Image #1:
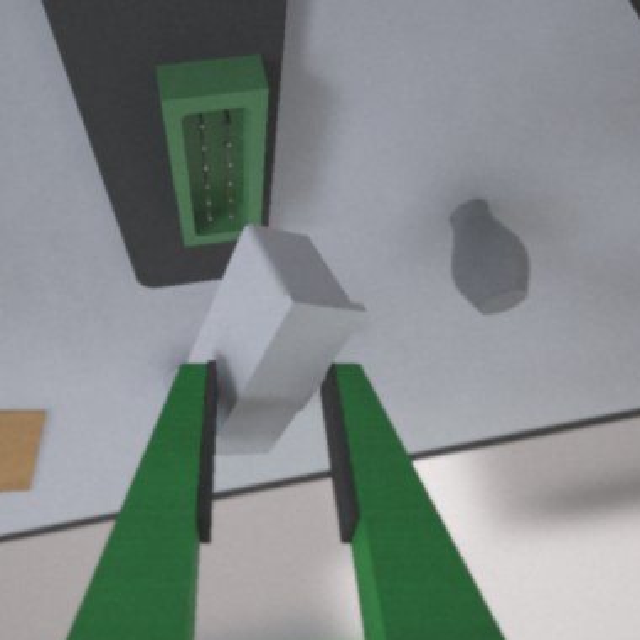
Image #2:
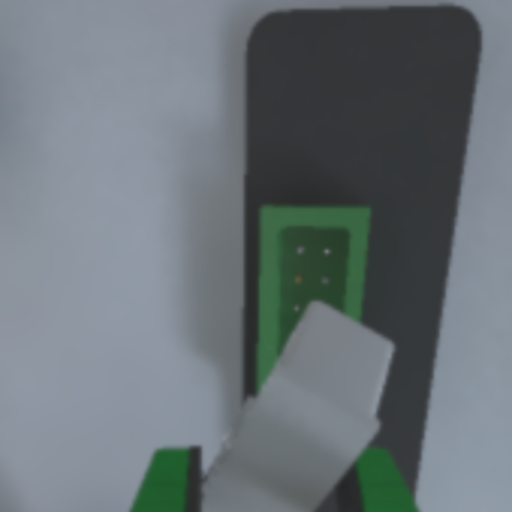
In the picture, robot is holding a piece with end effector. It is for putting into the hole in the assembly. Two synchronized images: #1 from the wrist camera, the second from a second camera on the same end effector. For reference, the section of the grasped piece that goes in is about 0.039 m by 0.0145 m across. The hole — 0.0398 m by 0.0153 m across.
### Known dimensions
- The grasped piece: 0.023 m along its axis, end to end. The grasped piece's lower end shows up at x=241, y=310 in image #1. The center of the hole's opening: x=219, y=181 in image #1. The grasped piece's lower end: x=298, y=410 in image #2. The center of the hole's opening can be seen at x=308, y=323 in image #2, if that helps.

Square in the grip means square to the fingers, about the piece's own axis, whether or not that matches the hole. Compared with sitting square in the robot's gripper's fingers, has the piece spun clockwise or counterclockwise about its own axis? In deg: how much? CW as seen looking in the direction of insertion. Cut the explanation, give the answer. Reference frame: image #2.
23.0 degrees clockwise

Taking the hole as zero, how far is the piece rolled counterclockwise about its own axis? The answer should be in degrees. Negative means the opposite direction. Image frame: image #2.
-26.6

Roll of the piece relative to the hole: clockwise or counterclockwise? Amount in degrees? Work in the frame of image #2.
26.6 degrees clockwise

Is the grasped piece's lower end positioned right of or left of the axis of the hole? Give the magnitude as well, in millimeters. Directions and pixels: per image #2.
1 mm right

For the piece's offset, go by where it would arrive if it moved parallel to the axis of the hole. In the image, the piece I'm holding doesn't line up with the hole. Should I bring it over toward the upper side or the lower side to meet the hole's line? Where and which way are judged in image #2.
upper

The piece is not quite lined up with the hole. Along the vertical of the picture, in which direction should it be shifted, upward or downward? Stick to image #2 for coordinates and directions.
Upward

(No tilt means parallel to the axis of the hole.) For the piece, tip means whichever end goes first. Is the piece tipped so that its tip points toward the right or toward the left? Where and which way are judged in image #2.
Its tip points toward the right.

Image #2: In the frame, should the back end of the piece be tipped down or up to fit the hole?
up
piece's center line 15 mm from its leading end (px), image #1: x=264, y=360
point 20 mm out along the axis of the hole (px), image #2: x=301, y=343
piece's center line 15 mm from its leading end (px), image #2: x=275, y=464
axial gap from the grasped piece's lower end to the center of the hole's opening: 41 mm
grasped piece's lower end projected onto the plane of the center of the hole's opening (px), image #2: x=312, y=353
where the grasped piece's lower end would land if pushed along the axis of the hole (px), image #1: x=212, y=160

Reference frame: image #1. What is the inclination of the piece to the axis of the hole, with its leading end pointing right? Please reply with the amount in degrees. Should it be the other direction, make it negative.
-10.0

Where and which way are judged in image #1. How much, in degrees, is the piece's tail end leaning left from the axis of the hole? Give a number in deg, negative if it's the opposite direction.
-10.0
